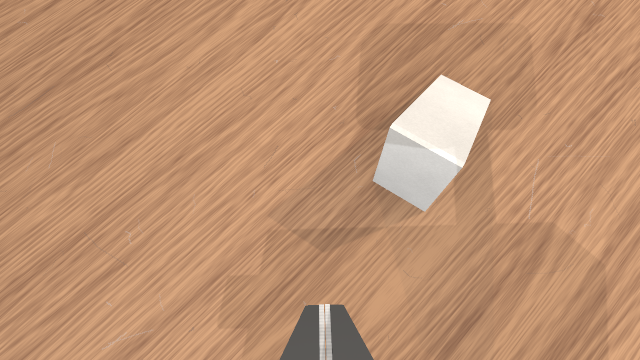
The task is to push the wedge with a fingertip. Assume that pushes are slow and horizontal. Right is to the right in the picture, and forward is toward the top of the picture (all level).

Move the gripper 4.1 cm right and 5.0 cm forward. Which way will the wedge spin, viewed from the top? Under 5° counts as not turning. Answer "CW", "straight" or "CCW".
CCW

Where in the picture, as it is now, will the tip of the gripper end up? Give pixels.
[449, 147]

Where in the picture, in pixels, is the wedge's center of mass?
[432, 139]
